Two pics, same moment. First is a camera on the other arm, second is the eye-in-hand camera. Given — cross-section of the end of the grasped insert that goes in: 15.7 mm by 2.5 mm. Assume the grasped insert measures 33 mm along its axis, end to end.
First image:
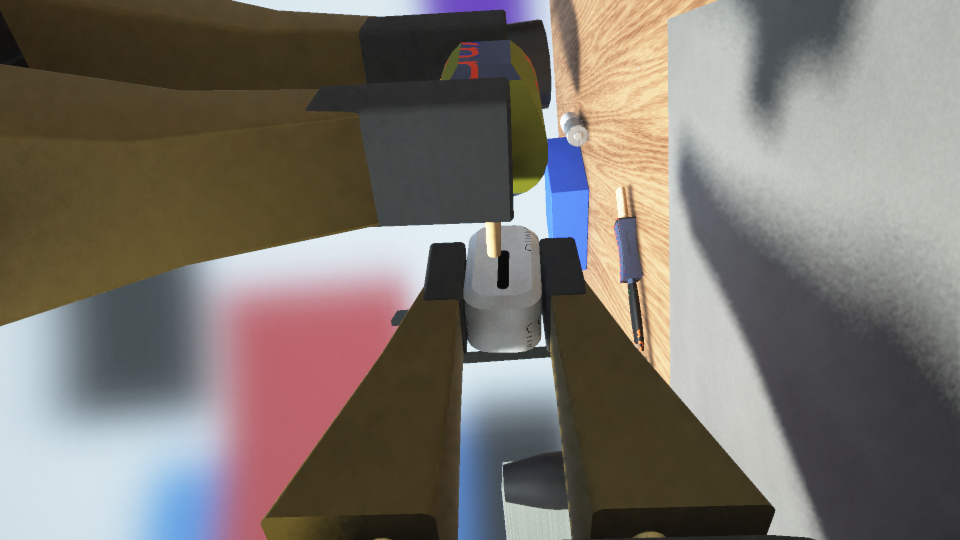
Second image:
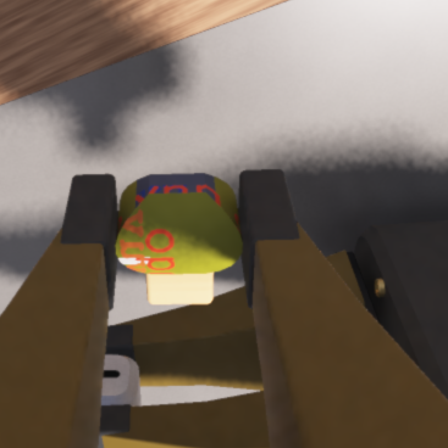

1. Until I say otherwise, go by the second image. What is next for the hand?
Shift the grasped insert 0.024 m left and 0.003 m farther from the camera. Then guide it straight in.
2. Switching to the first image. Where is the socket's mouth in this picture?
(503, 268)
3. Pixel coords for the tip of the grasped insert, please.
(494, 234)
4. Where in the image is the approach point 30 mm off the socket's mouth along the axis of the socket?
(498, 156)
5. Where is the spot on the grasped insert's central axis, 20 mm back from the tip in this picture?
(489, 133)
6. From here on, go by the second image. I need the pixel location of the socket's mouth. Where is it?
(90, 373)
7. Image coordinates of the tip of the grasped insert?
(180, 300)
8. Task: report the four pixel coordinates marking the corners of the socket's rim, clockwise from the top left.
(61, 369), (120, 370), (119, 378), (59, 377)
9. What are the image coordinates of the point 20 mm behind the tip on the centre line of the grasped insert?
(178, 233)
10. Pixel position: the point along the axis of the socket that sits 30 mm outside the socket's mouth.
(79, 286)
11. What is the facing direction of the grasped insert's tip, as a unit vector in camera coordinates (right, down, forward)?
[0.06, 0.83, 0.55]
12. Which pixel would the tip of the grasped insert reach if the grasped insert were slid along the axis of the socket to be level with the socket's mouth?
(181, 376)
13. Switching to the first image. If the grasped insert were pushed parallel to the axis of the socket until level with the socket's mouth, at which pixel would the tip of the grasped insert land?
(499, 336)
